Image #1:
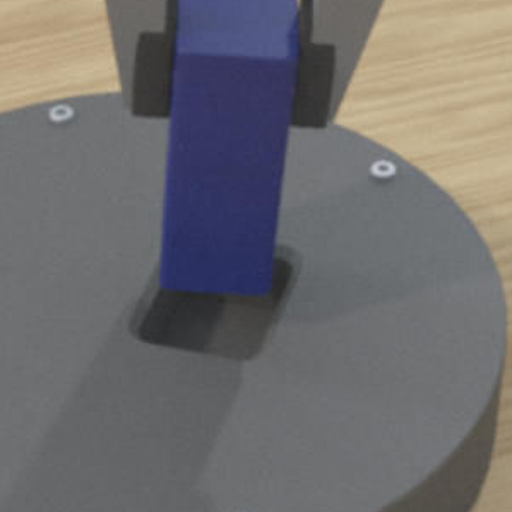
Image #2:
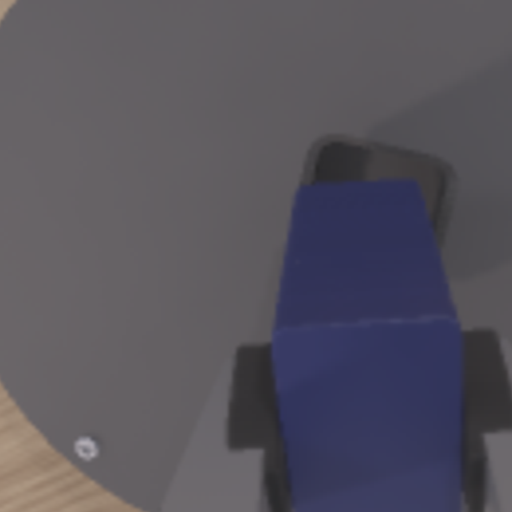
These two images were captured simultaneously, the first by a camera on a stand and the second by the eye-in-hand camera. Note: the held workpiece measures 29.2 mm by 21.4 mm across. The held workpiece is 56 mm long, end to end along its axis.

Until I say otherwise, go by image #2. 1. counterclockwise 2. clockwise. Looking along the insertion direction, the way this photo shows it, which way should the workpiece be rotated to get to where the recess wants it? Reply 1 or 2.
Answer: 2

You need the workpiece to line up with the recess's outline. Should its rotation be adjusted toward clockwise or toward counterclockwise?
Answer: It should be adjusted toward clockwise.

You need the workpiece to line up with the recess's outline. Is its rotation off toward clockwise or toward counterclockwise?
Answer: It's off toward counterclockwise.

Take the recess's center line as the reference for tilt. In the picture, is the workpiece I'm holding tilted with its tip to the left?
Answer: Yes
